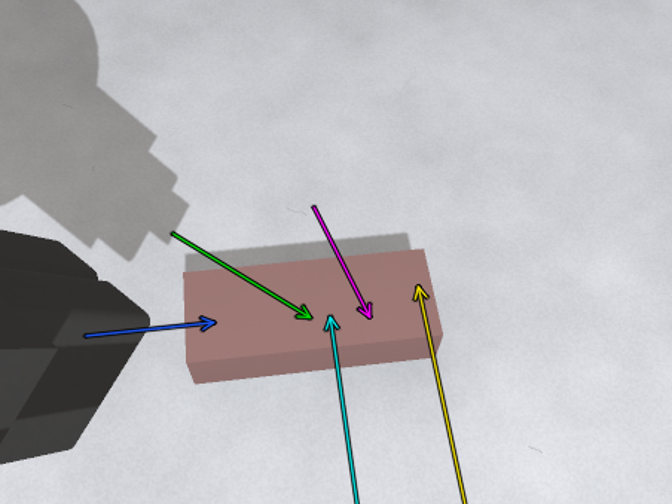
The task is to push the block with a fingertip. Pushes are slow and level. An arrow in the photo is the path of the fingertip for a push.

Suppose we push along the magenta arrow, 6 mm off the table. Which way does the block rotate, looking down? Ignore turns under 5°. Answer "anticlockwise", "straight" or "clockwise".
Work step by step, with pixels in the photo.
The push goes from (313, 207) to (369, 317).
In the photo, it goes mostly down.
The center of mass is at (310, 315).
The push's line passes right of the center of mass.
Pushing down, right of the center of mass, turns it clockwise.
Answer: clockwise
